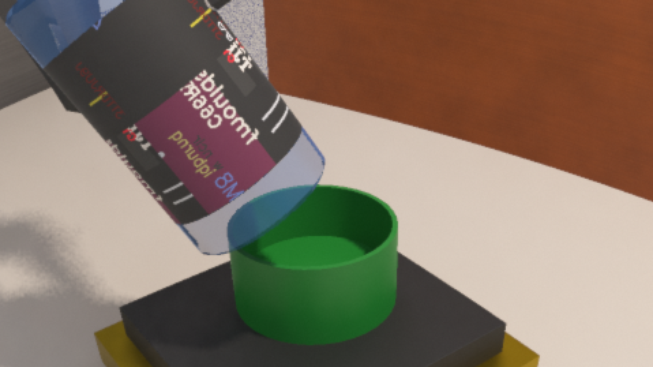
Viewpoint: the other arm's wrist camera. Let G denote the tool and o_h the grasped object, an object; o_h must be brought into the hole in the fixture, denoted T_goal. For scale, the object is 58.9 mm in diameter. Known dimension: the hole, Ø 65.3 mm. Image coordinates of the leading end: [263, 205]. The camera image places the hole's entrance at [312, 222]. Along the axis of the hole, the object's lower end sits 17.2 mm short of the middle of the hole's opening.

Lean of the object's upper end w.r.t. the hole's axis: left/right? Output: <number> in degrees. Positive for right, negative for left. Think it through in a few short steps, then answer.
Leading end at [263, 205]
50 mm back along its center line: [181, 102]
If it were straight, that would be at [252, 80]
The difference has a component of 73.9 px left
At about 2.85 px/mm, that's 73.9 / 2.85 = 25.9 mm
Its upper end leans asin(25.9 / 50) = 31° that way, so its leading end points right
Answer: -31
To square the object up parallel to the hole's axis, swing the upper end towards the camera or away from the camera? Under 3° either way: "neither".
towards
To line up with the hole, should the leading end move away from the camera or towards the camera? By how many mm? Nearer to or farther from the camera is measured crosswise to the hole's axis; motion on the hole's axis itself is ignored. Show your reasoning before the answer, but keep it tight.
Leading end at [263, 205], hole at [312, 222]
Gap along the axis ≈ 17.2 mm
Pushed straight in, it lands at [266, 243]
Its miss has a component of 17.7 px towards the camera
Scale that way ≈ 1.26 px/mm
Offset = 17.7 / 1.26 = 14.0 mm
Answer: away, 14.0 mm
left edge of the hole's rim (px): [232, 228]
